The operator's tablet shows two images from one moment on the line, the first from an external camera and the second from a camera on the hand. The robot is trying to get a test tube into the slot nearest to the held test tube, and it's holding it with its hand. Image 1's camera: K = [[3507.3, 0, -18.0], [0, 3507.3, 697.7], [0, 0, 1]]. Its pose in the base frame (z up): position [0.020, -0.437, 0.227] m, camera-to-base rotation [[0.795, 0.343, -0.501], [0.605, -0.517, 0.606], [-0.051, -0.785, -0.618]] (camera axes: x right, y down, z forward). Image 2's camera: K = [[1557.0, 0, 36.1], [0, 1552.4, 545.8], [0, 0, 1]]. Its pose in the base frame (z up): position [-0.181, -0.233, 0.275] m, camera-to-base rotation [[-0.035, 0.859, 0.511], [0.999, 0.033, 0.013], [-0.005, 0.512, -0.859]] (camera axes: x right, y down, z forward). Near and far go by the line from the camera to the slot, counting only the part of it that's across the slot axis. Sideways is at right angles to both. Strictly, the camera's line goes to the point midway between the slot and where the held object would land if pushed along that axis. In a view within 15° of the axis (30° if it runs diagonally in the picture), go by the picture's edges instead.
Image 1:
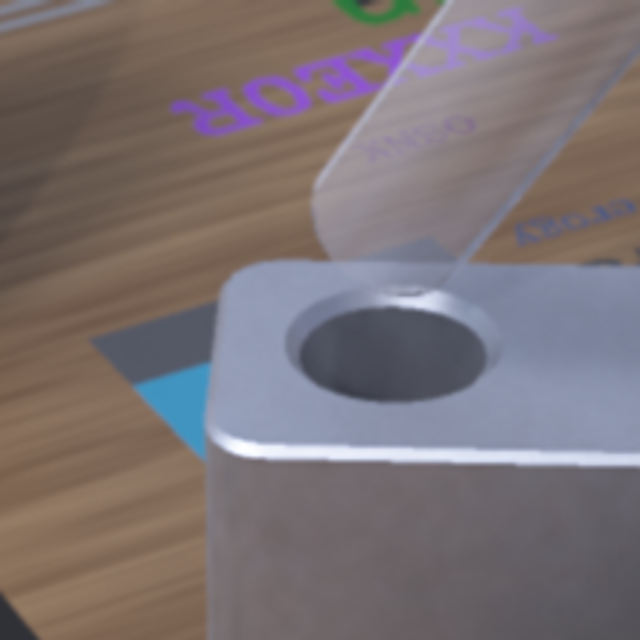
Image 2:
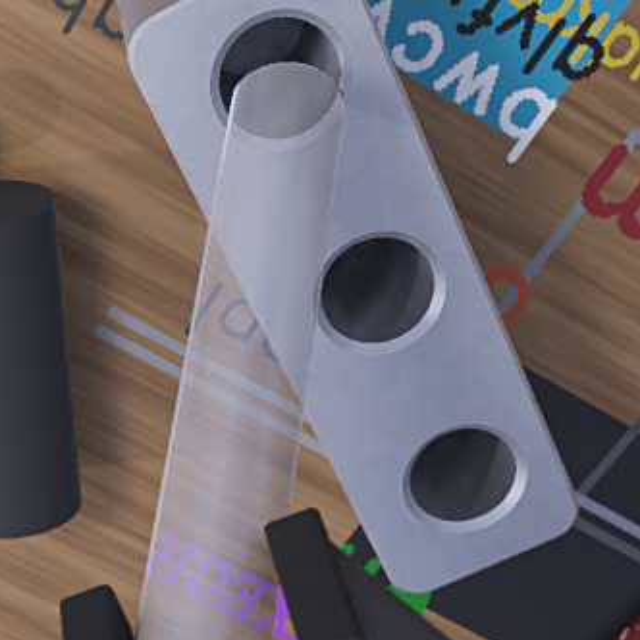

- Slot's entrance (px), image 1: [393, 342]
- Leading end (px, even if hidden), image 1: [386, 227]
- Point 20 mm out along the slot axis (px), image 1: [397, 155]
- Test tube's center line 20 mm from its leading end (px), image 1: [475, 113]
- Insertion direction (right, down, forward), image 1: [0.05, 0.78, 0.62]
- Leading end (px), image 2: [289, 99]
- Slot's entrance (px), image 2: [281, 81]
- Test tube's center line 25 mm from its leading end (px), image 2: [266, 244]
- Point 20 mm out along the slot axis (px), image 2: [300, 120]
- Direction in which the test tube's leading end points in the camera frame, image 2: [0.19, -0.88, 0.43]
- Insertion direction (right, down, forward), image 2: [0.01, -0.51, 0.86]
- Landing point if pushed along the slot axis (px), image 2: [277, 76]
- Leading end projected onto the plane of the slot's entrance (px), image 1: [383, 343]
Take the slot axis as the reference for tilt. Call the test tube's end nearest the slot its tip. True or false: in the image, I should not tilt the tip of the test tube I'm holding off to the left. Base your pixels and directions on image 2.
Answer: False
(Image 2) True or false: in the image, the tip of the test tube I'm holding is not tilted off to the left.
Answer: True
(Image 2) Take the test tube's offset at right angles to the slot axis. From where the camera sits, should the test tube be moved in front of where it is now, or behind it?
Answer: behind
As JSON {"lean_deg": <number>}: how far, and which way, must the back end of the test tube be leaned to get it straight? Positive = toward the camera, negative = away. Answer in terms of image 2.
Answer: {"lean_deg": 24}
